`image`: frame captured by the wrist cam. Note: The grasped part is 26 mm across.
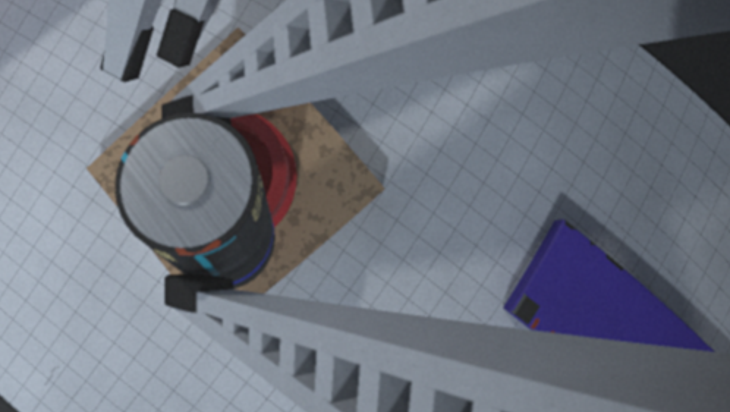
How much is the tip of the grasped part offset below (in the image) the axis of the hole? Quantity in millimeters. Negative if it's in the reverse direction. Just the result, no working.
17
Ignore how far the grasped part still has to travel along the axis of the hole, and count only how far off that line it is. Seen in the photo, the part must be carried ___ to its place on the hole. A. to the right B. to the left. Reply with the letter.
B
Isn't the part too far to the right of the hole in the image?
Yes
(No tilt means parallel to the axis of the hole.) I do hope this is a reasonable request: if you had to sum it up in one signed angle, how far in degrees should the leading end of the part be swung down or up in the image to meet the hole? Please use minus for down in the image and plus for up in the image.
+11°
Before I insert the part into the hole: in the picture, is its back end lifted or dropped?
Lifted
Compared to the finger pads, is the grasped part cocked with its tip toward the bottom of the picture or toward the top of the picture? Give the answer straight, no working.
down
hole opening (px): [220, 170]
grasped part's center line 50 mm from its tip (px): [184, 181]
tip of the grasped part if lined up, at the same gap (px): [216, 168]
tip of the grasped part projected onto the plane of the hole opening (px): [227, 237]
